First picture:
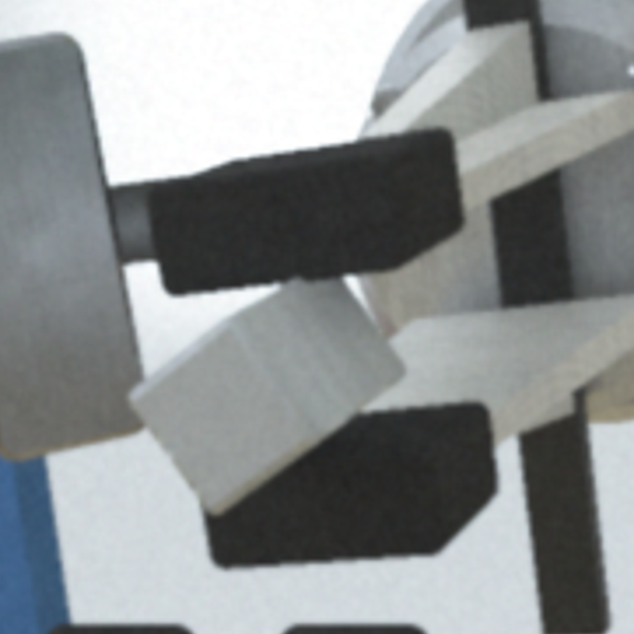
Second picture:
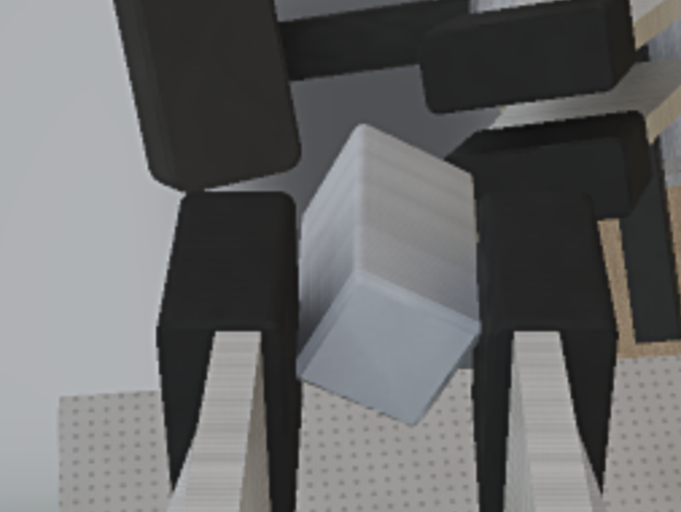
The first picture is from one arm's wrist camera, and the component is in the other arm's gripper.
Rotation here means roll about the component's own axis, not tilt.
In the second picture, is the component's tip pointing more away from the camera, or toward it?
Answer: Away
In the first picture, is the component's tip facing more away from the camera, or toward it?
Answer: Toward
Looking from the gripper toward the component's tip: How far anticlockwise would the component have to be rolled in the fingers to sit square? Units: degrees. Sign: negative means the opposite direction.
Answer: 28.4
